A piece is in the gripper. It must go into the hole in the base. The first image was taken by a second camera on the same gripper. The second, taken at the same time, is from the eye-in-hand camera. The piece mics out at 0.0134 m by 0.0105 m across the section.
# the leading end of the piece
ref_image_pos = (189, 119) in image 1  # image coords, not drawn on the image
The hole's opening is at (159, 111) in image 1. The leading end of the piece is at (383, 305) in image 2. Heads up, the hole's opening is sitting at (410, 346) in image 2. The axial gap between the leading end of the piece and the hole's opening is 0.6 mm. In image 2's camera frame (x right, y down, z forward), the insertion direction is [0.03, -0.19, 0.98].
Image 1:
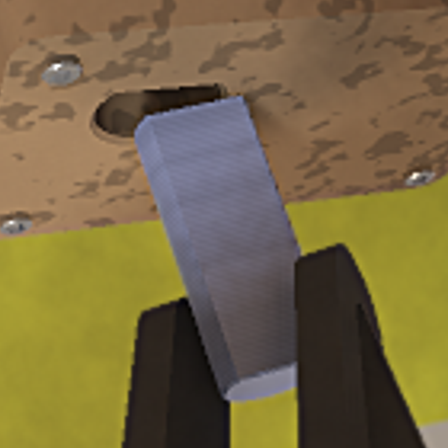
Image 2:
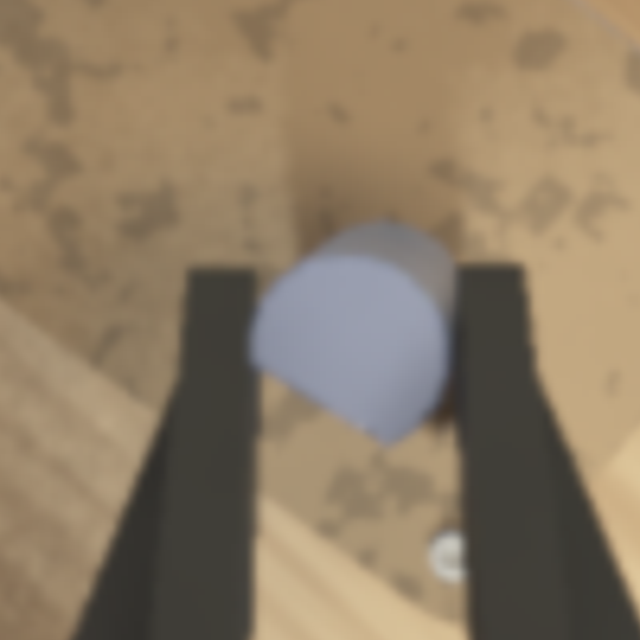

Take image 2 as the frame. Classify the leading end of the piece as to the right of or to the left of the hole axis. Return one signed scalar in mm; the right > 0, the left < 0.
-2
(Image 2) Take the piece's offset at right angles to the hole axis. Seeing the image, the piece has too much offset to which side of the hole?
The left
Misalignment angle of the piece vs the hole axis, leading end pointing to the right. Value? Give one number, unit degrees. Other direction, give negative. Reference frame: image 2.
+3
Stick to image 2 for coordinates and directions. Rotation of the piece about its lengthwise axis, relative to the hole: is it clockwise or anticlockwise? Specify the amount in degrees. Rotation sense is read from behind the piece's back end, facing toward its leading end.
Anticlockwise, 6°
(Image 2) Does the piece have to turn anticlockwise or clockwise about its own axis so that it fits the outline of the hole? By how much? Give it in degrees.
Clockwise, 6°
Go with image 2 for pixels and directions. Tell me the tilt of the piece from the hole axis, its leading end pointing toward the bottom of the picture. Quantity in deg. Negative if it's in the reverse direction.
+3
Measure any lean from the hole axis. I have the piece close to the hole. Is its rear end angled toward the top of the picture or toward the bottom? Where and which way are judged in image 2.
Top
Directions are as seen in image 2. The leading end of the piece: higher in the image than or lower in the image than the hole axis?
Higher
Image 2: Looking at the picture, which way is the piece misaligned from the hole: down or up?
Up
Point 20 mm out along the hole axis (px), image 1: (203, 275)
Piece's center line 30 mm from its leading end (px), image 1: (276, 363)
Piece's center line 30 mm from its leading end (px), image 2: (349, 352)
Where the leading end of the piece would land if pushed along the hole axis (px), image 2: (383, 304)
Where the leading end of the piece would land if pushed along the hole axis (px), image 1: (188, 114)
